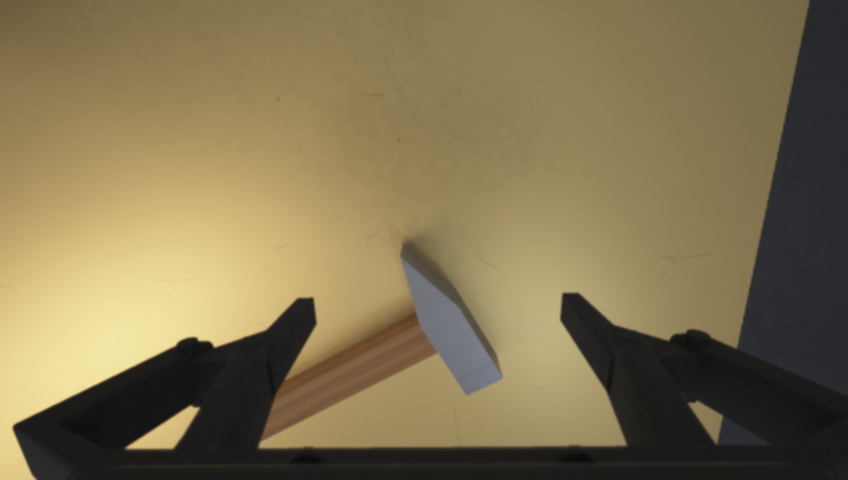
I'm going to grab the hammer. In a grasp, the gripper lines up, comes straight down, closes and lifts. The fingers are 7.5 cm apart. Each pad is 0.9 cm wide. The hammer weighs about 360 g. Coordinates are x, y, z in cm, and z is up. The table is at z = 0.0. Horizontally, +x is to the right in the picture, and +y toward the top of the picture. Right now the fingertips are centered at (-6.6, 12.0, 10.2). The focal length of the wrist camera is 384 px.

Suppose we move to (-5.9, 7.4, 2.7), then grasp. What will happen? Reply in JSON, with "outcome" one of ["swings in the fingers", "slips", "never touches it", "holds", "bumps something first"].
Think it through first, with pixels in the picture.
Open fingertips: (376, 322) and (518, 319)
Their height above the table: 2.7 cm
Way in: clear.
Between the pads: nothing. They close 0.4 cm short of it.
Answer: {"outcome": "never touches it"}
